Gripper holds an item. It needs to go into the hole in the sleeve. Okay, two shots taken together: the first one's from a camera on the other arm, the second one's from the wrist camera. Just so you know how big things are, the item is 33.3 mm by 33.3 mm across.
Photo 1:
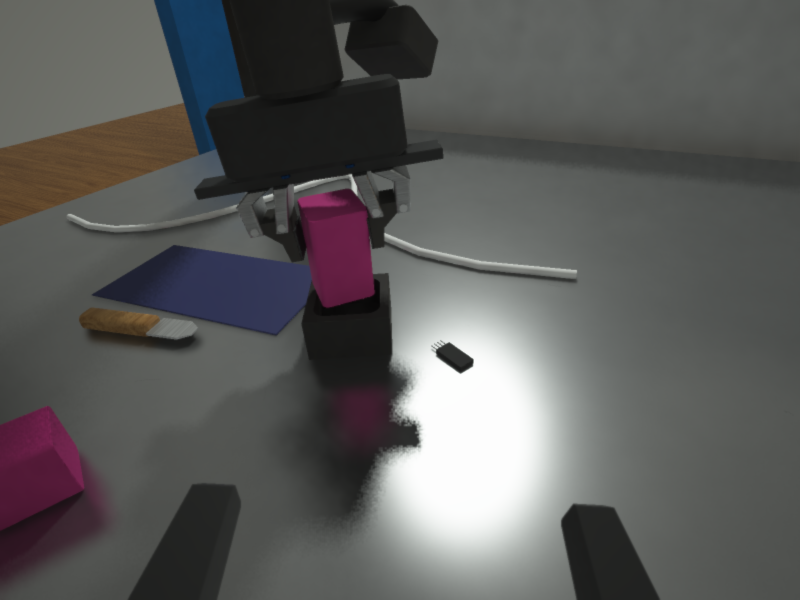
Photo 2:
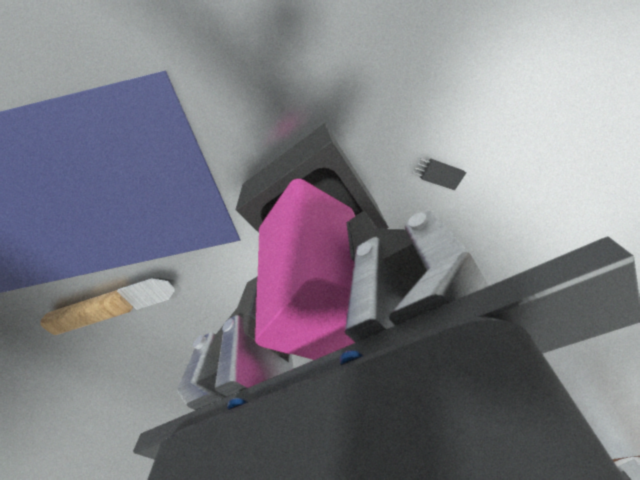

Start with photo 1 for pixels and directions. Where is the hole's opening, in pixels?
[348, 296]
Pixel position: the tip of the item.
[342, 287]
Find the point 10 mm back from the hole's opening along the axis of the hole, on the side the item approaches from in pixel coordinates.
[346, 282]
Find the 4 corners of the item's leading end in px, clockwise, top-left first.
[312, 280], [359, 268], [375, 295], [324, 308]
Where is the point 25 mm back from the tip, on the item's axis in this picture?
[338, 254]
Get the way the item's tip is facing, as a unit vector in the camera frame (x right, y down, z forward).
[0.04, 0.79, 0.61]
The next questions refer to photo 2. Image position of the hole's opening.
[315, 219]
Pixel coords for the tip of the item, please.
[306, 221]
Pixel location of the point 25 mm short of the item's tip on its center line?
[312, 257]
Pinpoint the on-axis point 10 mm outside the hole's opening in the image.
[317, 231]
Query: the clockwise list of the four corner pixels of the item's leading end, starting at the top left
[295, 176], [355, 211], [314, 258], [257, 232]
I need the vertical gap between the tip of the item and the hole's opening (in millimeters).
4
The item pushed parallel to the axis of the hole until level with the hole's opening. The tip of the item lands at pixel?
[305, 217]
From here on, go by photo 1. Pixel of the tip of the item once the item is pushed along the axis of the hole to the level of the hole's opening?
[343, 293]
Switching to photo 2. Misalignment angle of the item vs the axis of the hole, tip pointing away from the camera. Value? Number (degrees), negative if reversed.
-3
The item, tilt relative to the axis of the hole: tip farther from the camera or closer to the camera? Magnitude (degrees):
3° closer
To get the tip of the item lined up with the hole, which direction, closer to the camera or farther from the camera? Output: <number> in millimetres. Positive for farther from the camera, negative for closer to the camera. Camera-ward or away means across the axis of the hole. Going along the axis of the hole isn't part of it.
2
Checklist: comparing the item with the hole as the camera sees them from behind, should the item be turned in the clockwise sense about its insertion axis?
Yes
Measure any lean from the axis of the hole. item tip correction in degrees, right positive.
3
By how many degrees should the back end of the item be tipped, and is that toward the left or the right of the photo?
3°, toward the left.
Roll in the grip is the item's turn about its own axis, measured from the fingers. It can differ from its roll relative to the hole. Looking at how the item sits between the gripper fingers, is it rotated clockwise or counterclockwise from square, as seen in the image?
Counterclockwise
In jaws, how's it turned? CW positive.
-17°
